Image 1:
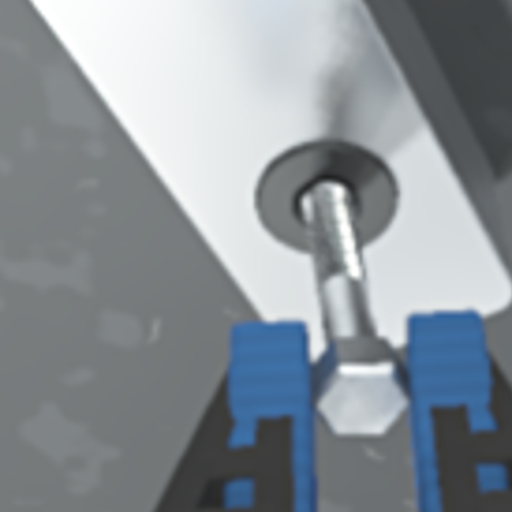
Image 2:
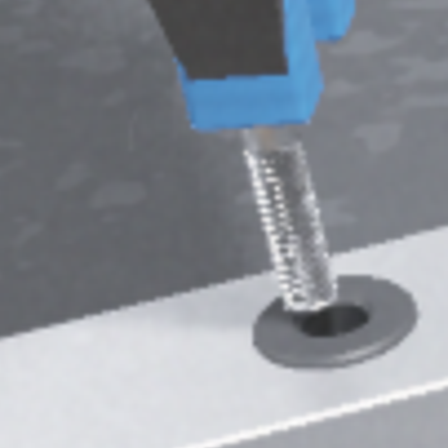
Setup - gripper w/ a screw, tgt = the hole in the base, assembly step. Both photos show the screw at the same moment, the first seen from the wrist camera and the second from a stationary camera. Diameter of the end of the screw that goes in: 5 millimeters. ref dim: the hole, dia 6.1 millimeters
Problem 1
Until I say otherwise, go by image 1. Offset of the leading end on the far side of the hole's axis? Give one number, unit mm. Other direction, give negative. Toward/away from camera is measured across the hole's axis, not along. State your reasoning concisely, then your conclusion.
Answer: Image 1: leading end at [326, 201], hole at [327, 204]
Image 2: leading end at [311, 300], hole at [333, 315]
Let g be the gap along the axis, d the offset away from image 1's camera, and s the offset to the right in image 1
s ≈ 0.0 mm
In image 1 it looks -0.3 mm out along the axis: 0.63 g + 0.78 d = -0.3
In image 2 it looks 1.7 mm out along the axis: 0.87 g - 0.15 d + 0.47 s = 1.7
Solving: g = 1.7 mm, d = -1.7 mm
So: -1.7
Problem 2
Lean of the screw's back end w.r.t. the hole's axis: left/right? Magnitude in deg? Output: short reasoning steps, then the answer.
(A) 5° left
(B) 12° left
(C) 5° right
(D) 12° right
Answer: Leading end at [326, 201]
30 mm back along its center line: [362, 403]
If it were straight, that would be at [335, 423]
The difference has a component of 27.9 px right
At about 11.78 px/mm, that's 27.9 / 11.78 = 2.4 mm
Its back end leans asin(2.4 / 30) = 5° that way, so its leading end points left
So: C
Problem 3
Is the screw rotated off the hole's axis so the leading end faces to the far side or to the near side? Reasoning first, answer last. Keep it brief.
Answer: If it were straight, the screw would be seen about 39° from end-on
It's seen about 35° from end-on
Its back end leans 39 - 35 = 4° to the near side, so its leading end points to the far side
So: far side
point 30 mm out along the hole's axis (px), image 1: [335, 422]
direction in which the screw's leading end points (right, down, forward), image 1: [-0.15, -0.62, 0.77]
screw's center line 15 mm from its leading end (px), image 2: [271, 143]
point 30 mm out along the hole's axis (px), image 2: [269, 0]
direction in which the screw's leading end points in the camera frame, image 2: [0.19, 0.84, 0.51]
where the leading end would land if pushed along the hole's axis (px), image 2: [315, 316]
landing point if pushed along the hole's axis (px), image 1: [326, 191]
